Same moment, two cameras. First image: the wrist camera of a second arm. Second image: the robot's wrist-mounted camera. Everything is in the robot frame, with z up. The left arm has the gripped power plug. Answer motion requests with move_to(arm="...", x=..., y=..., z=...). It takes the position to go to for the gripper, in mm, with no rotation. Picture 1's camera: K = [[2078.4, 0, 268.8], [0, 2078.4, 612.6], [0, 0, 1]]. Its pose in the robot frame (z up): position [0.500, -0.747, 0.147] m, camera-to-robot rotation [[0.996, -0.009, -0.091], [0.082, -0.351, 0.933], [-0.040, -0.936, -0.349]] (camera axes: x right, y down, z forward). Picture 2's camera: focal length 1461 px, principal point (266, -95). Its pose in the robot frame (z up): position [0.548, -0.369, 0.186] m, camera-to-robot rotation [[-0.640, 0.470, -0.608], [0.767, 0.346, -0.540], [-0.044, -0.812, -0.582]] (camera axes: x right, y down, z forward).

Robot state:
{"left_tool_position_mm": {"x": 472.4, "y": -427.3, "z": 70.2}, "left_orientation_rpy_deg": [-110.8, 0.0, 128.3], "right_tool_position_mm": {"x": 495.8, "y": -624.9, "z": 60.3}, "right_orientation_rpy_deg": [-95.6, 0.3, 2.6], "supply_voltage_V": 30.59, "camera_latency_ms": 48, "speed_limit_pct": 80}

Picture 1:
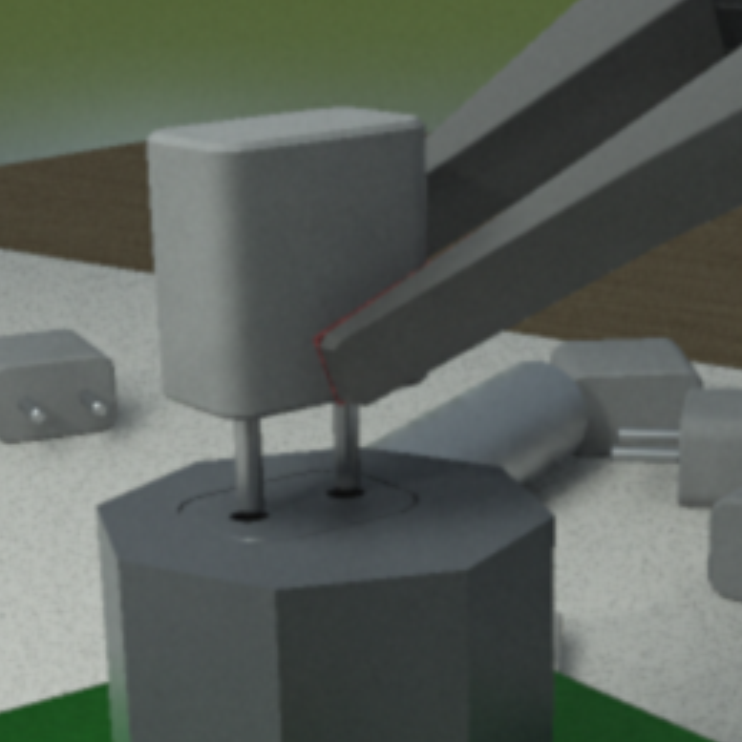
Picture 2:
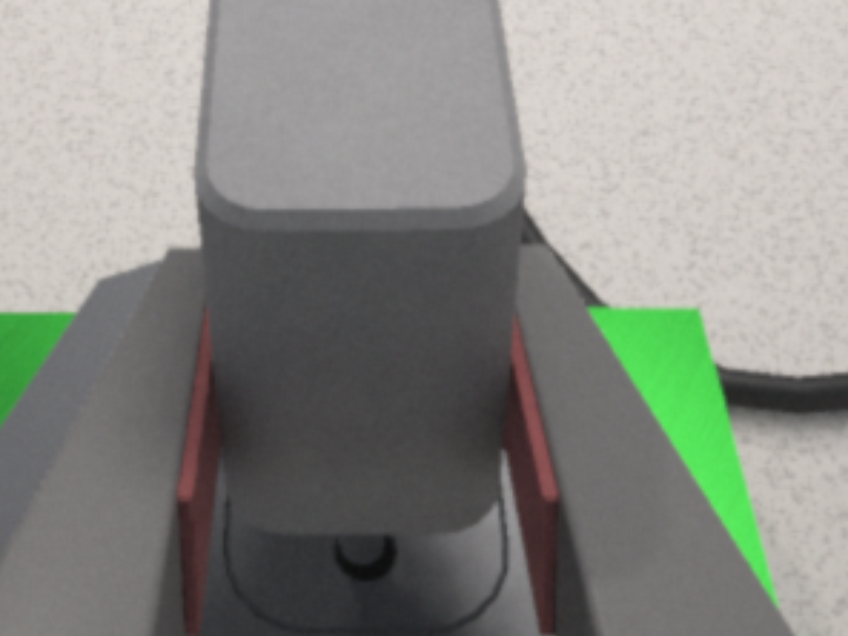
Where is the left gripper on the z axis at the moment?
70.2 mm
